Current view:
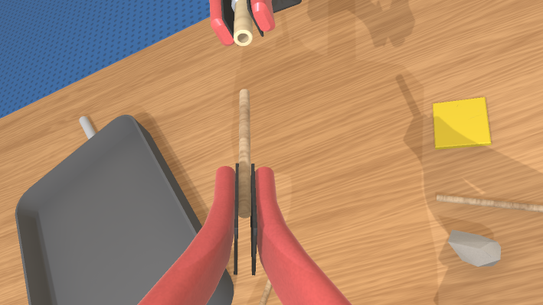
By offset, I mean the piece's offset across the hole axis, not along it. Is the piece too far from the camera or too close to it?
Too far from the camera, by 12.9 mm.

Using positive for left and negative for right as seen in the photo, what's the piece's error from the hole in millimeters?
-0.7 mm
